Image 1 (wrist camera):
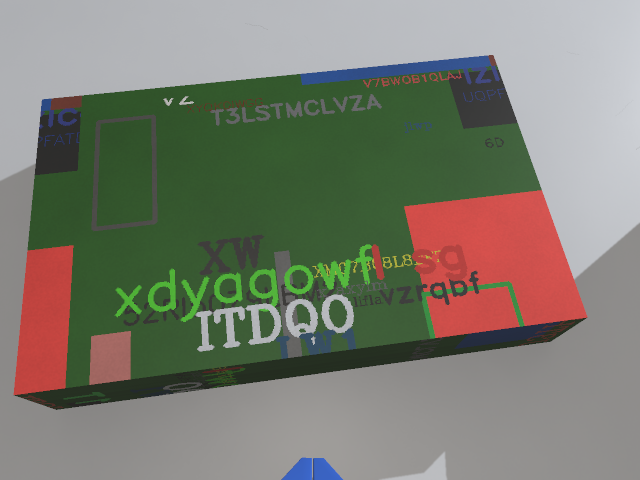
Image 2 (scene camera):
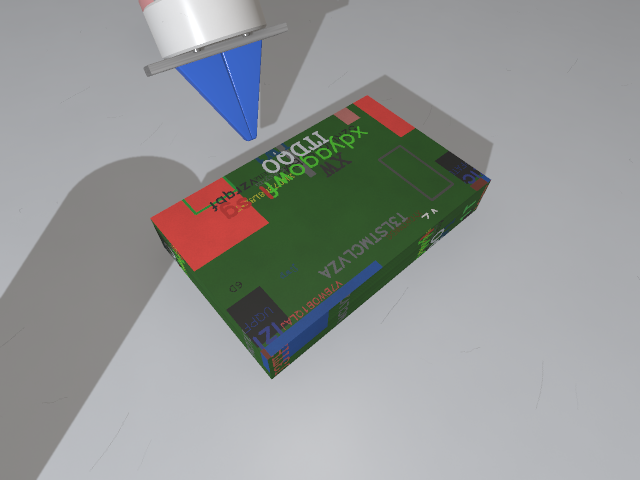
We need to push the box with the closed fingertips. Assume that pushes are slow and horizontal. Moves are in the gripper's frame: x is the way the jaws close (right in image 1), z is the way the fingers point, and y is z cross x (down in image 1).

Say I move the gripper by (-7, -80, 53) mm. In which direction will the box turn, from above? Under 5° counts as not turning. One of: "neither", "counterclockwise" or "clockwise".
neither

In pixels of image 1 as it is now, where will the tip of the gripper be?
(295, 196)
